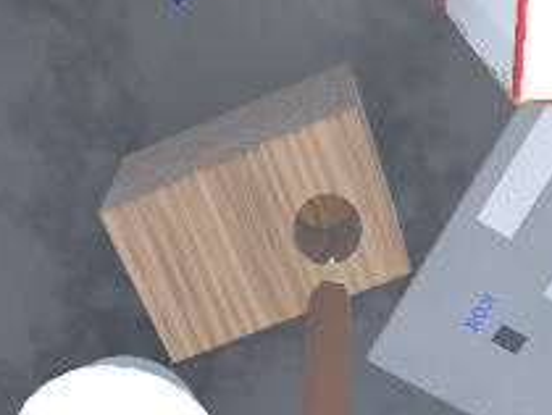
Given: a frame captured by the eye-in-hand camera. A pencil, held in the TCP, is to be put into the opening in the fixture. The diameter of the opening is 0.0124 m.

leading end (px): (331, 259)
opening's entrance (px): (327, 230)
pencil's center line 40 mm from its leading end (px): (327, 373)
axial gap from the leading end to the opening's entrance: 0.6 mm
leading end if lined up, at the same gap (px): (327, 231)
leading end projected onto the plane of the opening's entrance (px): (331, 258)
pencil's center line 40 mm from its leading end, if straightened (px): (340, 350)
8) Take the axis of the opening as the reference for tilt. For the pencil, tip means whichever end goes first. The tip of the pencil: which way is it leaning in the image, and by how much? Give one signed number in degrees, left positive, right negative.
-3°
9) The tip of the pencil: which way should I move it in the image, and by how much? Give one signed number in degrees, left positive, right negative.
3°
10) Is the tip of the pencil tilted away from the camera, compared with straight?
No
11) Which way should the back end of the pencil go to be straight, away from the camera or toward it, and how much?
Toward the camera, 5 degrees.
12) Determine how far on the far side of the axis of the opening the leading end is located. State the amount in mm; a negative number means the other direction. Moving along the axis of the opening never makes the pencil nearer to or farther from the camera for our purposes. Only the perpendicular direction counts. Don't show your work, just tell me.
+5.0
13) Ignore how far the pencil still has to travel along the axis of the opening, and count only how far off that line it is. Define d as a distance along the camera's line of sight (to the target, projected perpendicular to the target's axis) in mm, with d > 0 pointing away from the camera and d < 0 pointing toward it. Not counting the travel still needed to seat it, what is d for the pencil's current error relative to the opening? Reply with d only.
5.0
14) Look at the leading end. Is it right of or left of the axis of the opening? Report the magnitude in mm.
right, 0.3 mm
